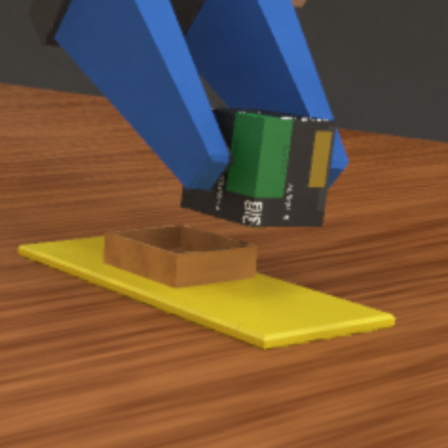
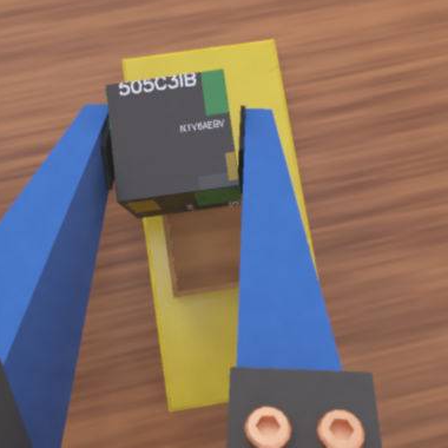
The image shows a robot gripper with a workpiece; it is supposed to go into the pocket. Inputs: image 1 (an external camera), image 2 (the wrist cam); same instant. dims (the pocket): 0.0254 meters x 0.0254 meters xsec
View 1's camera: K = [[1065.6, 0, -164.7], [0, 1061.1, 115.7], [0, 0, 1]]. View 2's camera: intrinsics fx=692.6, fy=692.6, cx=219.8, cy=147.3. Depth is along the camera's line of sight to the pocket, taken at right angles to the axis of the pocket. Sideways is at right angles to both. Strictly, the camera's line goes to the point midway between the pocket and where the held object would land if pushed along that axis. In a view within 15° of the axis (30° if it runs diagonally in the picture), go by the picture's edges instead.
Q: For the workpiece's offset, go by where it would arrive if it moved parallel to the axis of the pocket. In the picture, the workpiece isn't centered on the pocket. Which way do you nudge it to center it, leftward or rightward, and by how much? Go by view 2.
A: Rightward, 9.6 mm

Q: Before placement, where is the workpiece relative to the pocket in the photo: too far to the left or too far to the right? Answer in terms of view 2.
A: It's too far to the left.

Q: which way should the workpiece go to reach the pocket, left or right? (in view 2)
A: right

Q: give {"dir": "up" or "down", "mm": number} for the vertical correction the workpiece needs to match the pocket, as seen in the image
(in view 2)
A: {"dir": "down", "mm": 15.9}

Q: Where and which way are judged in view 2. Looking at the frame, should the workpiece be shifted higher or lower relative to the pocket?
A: Lower

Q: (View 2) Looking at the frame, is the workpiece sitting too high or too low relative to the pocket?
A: Too high

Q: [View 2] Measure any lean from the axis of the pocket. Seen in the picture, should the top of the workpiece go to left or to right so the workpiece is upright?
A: right

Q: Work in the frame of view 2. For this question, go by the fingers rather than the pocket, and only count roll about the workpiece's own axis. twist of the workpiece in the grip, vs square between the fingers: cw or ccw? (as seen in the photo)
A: ccw

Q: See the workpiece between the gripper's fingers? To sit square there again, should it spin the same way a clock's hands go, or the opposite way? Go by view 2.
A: It should spin the same way as a clock's hands, by 9.7°.

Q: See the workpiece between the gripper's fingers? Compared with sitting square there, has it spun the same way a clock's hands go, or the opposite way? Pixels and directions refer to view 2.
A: It has spun the opposite way to a clock's hands, by 9.7°.
